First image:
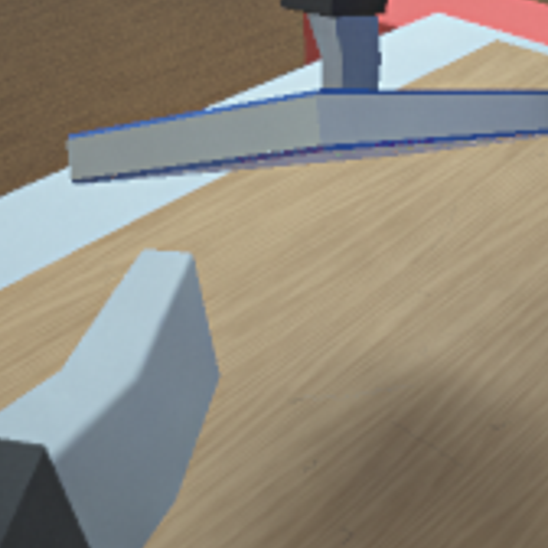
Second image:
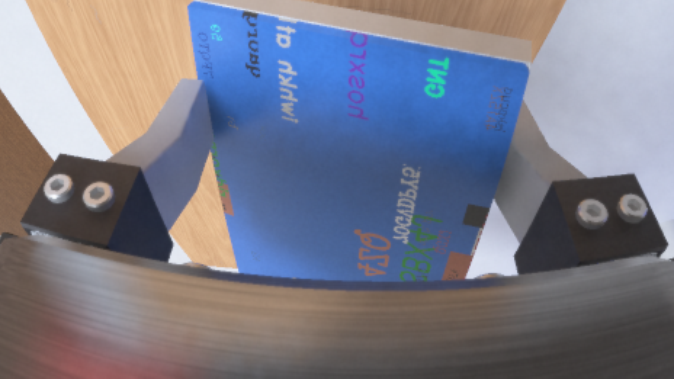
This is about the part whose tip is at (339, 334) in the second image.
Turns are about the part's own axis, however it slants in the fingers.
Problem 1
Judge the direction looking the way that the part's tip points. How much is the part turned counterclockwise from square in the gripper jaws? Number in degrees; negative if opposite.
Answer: -19
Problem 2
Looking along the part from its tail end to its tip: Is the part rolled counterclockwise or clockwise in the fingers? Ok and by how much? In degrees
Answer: Clockwise, 19°
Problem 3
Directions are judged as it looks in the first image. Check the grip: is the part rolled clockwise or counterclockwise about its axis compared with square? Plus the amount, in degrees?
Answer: Counterclockwise, 19°
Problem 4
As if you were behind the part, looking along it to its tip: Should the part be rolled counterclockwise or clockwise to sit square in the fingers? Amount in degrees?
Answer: Counterclockwise, 19°
